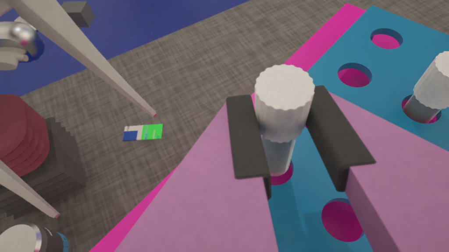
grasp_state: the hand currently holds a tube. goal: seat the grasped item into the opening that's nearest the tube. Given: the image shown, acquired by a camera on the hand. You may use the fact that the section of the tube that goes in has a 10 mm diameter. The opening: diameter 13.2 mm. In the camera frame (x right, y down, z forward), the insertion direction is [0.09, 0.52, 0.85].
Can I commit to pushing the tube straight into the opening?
Yes. It's lined up and straight, so push it straight in.
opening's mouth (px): (273, 167)
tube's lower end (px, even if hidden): (273, 163)
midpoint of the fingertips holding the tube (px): (275, 102)
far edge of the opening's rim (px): (276, 150)
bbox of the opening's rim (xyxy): [254, 149, 293, 185]
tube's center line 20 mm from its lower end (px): (278, 132)
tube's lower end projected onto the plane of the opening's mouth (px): (273, 167)
